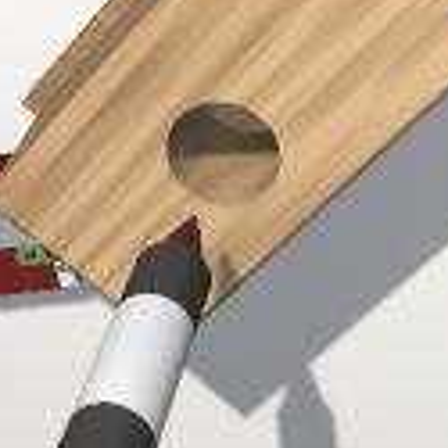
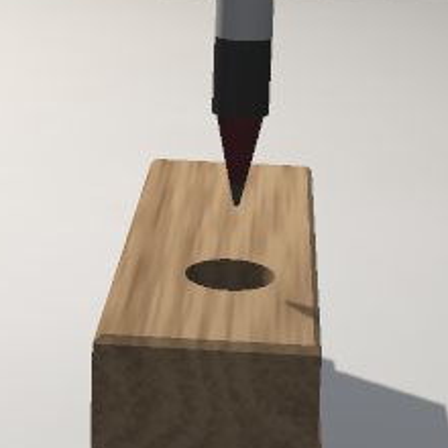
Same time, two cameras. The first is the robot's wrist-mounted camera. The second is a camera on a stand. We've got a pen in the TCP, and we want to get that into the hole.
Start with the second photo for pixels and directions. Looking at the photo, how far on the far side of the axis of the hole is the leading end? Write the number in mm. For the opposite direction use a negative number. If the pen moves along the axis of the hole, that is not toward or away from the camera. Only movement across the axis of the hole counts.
-3.1

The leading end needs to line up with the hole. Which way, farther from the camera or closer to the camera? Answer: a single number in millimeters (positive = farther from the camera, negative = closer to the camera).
3.1
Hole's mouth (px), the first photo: (223, 154)
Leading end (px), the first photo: (194, 218)
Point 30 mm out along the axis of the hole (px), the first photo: (179, 276)
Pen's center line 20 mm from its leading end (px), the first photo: (161, 306)
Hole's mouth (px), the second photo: (230, 274)
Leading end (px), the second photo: (236, 205)
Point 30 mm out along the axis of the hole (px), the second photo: (238, 74)
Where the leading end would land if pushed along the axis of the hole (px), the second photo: (233, 282)
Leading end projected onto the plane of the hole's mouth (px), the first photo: (210, 174)
